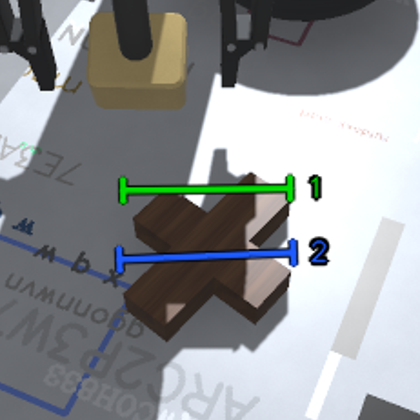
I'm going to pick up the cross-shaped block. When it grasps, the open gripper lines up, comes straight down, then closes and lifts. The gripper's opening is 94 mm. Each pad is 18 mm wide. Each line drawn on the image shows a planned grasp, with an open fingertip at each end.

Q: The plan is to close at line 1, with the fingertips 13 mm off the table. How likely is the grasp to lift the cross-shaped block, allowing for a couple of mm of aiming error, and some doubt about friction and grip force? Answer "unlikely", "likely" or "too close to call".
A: unlikely
